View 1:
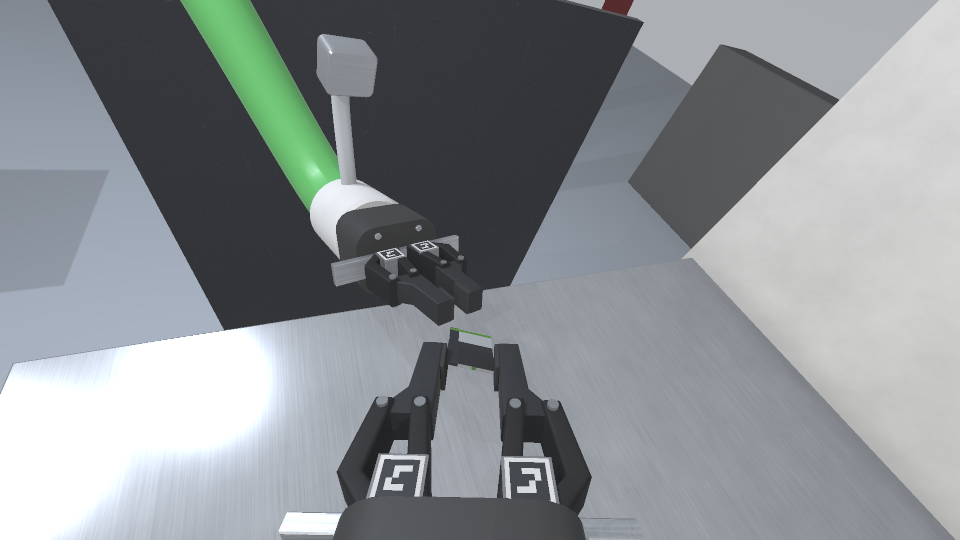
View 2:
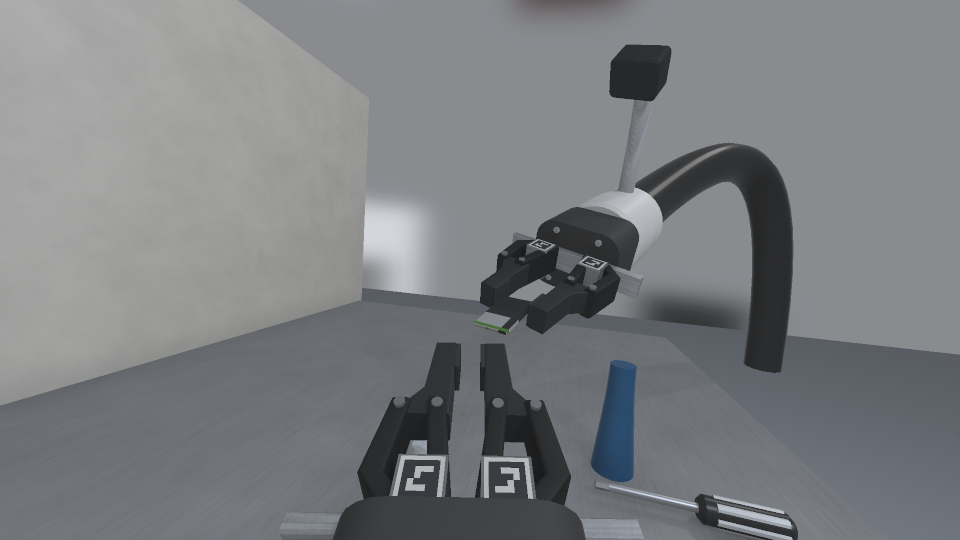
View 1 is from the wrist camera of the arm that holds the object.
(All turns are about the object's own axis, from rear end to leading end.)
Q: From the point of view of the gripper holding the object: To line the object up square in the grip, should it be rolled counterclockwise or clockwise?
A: Counterclockwise
